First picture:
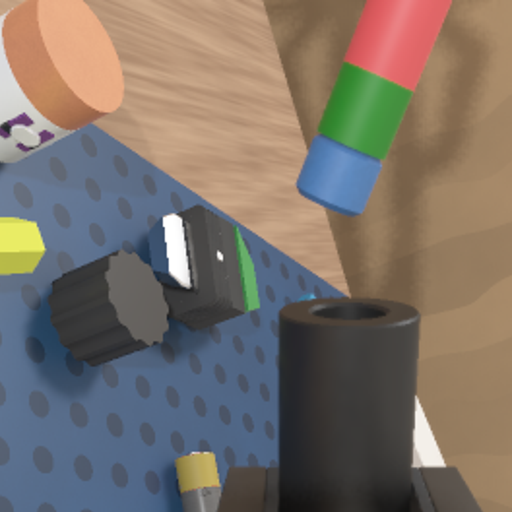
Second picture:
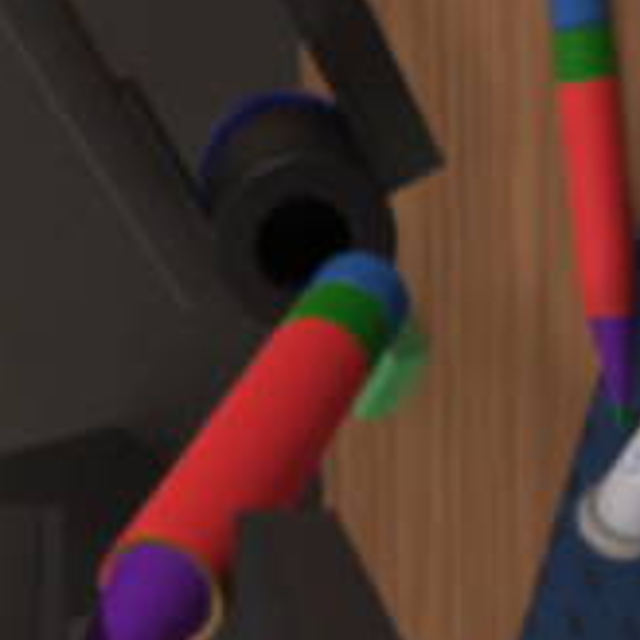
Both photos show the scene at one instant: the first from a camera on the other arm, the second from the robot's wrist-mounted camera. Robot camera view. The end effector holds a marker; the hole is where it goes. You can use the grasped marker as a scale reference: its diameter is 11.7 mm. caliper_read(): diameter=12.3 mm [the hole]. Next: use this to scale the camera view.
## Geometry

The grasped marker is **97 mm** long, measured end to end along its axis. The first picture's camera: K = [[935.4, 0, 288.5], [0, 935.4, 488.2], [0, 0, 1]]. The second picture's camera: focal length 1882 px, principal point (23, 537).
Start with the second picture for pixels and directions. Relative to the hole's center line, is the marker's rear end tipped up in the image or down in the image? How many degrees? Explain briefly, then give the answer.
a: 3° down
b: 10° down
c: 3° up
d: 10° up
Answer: Leading end at (362, 296)
50 mm back along its center line: (229, 492)
If it were straight, that would be at (411, 424)
The difference has a component of 84.7 px down in the image
At about 9.89 px/mm, that's 84.7 / 9.89 = 8.6 mm
Its rear end leans asin(8.6 / 50) = 10° that way, so its leading end points up in the image
Answer: b

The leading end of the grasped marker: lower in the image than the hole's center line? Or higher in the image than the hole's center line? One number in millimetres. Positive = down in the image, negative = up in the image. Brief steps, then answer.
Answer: Leading end at (362, 296), hole at (306, 246)
Gap along the axis ≈ 16.1 mm
Pushed straight in, it lands at (351, 266)
Its miss has a component of 19.1 px down in the image
Scale that way ≈ 7.82 px/mm
Offset = 19.1 / 7.82 = 2.4 mm
Answer: 2.4

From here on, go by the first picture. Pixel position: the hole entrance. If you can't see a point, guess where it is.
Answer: (349, 310)

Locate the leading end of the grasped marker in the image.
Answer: (326, 204)

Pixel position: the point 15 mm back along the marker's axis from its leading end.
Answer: (364, 111)

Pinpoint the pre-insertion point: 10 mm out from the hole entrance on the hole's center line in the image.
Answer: (350, 247)

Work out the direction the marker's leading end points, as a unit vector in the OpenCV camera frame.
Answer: [-0.37, 0.84, 0.38]

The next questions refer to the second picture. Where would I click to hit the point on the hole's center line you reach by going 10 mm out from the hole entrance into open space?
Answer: (311, 264)

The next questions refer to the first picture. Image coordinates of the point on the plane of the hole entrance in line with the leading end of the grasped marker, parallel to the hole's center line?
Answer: (325, 304)

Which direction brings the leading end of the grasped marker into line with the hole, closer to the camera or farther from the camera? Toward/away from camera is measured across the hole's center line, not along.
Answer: closer
